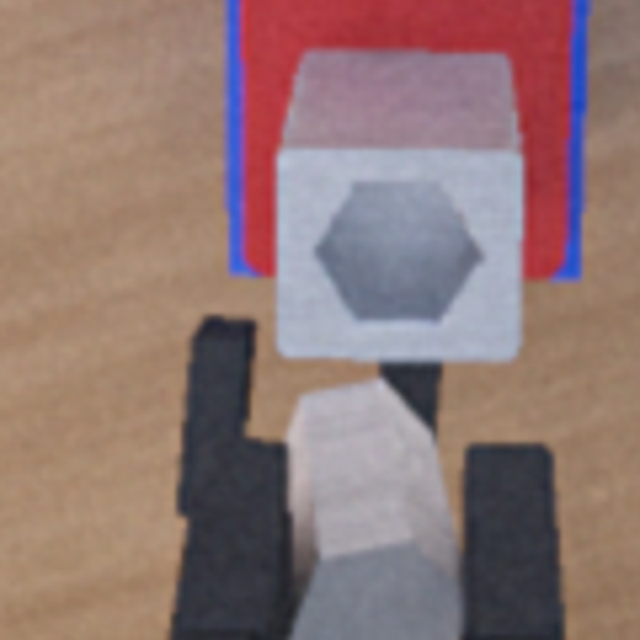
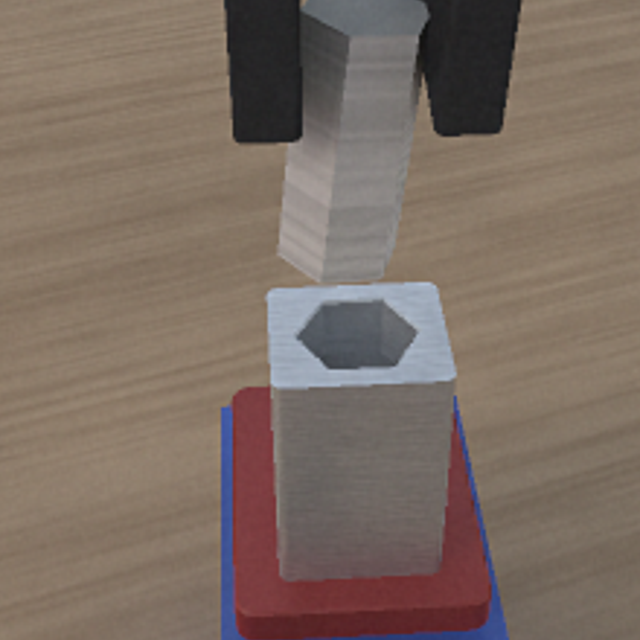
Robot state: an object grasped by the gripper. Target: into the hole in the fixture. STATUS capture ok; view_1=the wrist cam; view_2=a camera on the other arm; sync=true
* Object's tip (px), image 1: (354, 450)
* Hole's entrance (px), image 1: (398, 255)
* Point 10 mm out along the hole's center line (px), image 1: (396, 297)
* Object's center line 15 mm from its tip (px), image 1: (368, 540)
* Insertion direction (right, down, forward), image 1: [0.02, -0.19, 0.98]
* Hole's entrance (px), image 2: (357, 332)
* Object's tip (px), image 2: (337, 250)
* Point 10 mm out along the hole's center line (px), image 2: (358, 263)
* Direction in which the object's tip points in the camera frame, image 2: [-0.09, 0.77, 0.63]
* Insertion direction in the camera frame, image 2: [0.01, 0.77, 0.64]
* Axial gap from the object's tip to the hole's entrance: 18.6 mm
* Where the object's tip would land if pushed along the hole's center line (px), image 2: (337, 386)
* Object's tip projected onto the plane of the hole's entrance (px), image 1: (362, 359)

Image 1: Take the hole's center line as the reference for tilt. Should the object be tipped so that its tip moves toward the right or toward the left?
Its tip should move toward the right.

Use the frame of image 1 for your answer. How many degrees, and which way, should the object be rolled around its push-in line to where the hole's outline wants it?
11° clockwise.

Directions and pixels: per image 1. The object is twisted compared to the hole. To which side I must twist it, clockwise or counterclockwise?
Clockwise

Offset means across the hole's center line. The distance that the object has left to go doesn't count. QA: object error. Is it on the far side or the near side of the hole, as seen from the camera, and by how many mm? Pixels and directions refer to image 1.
Far side, 9.8 mm

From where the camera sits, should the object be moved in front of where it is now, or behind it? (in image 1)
in front

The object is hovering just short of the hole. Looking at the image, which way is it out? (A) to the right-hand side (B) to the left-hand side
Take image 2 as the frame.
B

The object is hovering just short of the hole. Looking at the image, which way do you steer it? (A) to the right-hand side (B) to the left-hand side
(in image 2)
A

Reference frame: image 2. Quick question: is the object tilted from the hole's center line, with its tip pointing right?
No

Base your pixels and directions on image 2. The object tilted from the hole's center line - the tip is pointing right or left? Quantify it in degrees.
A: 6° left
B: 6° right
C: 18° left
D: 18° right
A
